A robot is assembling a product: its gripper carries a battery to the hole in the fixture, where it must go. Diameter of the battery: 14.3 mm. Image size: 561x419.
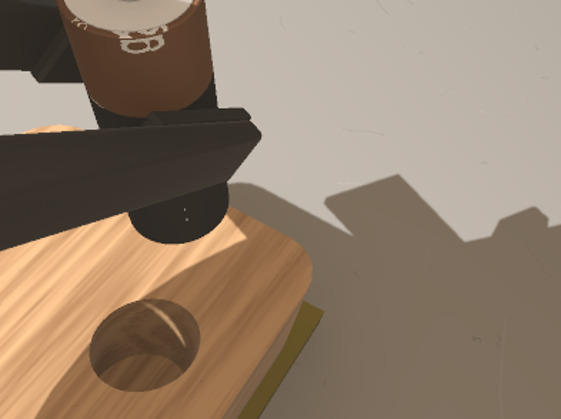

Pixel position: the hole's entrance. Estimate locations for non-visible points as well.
(146, 343)
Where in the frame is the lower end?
(180, 204)
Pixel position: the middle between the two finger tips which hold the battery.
(193, 94)
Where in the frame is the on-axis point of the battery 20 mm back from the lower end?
(164, 136)
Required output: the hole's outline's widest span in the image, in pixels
114
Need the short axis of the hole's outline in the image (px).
90
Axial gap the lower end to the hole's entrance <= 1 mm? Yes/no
No
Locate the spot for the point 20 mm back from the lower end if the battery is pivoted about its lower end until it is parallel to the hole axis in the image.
(192, 130)
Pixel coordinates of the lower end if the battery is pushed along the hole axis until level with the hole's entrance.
(167, 286)
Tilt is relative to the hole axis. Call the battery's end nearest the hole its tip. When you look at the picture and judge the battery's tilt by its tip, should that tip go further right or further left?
The tip should go further left.
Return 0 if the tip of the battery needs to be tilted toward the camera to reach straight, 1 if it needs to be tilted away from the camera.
0
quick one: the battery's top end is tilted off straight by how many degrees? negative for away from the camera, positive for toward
+3.7°
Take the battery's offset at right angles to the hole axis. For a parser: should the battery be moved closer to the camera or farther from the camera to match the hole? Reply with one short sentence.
It should be moved closer to the camera.
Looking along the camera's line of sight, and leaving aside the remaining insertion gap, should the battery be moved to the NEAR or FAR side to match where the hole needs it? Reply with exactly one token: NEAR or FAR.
NEAR
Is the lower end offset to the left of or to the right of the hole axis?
Right
